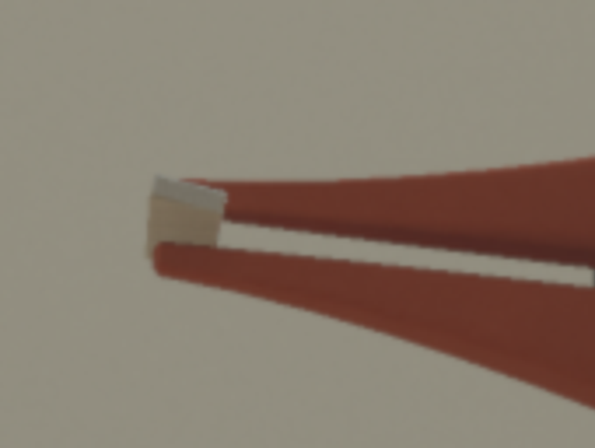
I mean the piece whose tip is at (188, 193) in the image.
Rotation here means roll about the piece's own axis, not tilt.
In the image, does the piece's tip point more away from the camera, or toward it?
toward
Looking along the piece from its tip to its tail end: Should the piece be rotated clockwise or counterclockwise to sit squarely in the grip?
counterclockwise
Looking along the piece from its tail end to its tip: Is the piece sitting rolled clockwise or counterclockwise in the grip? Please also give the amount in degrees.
counterclockwise, 11°
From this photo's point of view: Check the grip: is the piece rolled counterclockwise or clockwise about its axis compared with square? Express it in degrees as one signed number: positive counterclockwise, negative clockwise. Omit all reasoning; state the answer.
-11
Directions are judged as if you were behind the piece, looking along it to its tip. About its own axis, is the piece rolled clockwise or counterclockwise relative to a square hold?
counterclockwise
